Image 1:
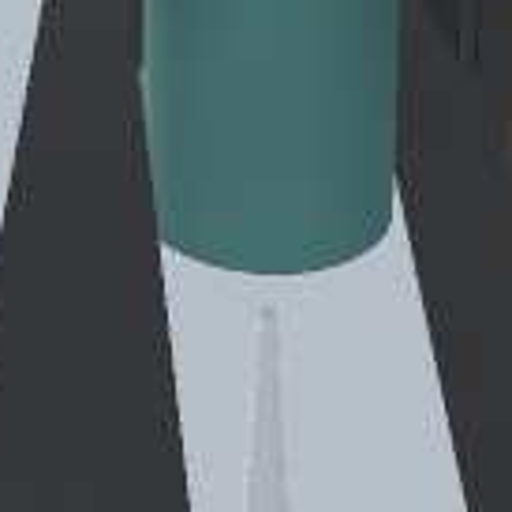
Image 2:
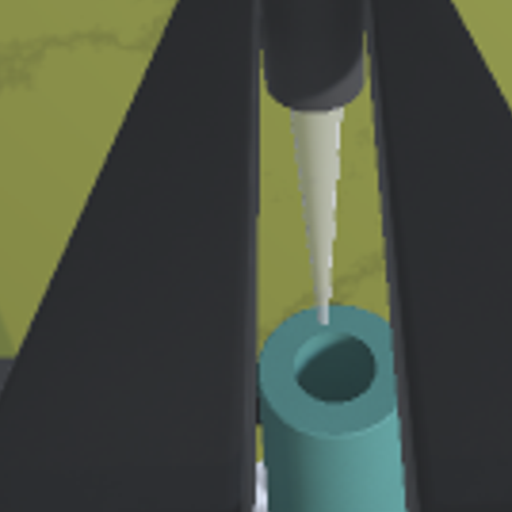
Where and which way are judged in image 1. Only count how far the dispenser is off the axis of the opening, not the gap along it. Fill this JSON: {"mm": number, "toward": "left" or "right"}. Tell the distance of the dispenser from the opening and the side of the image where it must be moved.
{"mm": 1, "toward": "left"}
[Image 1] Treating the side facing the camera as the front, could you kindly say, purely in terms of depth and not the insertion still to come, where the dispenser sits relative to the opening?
In front of it
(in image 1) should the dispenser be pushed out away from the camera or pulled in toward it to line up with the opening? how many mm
pushed out away from the camera, 2 mm
